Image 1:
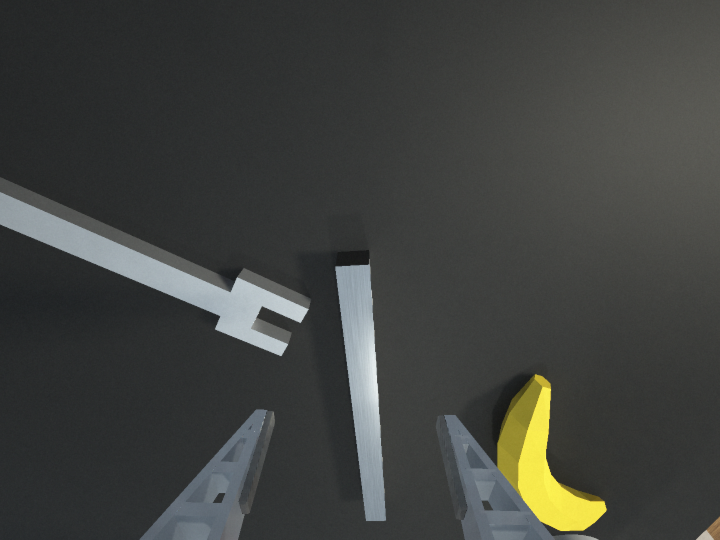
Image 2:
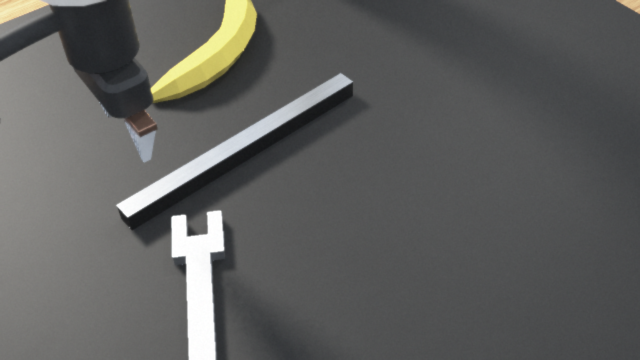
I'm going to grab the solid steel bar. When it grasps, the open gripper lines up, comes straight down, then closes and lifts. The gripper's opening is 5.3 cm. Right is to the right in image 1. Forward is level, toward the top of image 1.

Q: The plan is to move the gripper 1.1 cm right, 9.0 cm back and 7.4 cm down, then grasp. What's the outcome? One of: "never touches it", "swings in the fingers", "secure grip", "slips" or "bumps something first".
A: secure grip
